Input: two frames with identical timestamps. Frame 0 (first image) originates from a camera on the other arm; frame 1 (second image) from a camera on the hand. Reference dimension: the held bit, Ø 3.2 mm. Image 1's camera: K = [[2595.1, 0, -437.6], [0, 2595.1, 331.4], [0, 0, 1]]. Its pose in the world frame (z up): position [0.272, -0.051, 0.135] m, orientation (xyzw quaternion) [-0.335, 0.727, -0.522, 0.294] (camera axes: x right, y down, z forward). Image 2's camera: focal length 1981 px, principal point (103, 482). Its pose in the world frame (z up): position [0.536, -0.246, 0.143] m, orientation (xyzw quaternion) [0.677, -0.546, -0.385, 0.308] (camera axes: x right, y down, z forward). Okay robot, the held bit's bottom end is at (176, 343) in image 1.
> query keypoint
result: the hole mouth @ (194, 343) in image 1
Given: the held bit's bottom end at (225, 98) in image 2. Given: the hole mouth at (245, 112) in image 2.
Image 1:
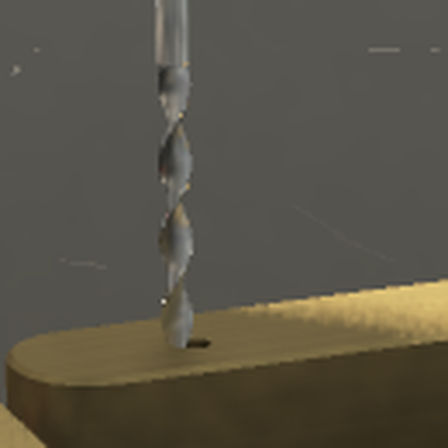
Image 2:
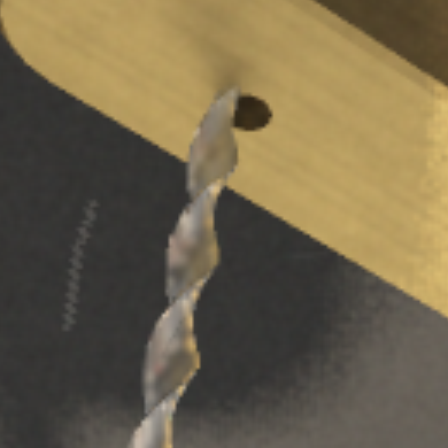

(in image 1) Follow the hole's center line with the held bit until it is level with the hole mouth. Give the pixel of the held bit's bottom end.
(176, 345)
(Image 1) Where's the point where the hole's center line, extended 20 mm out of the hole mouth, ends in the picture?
(192, 151)
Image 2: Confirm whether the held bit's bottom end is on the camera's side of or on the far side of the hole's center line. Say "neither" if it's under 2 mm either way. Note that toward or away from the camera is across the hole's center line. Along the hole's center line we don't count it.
neither
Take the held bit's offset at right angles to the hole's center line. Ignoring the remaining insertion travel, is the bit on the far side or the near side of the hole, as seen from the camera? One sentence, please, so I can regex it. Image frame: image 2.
It is on the near side.
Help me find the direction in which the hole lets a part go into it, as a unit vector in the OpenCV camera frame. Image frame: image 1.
[0.08, 0.96, 0.28]
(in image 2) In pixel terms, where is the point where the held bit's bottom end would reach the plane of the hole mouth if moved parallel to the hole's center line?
(226, 96)
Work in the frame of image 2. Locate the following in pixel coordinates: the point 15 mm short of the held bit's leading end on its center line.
(188, 280)
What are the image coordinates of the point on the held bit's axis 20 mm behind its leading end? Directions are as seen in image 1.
(174, 151)
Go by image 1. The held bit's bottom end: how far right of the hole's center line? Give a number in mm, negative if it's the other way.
-1.8
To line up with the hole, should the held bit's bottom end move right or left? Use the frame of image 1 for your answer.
Right
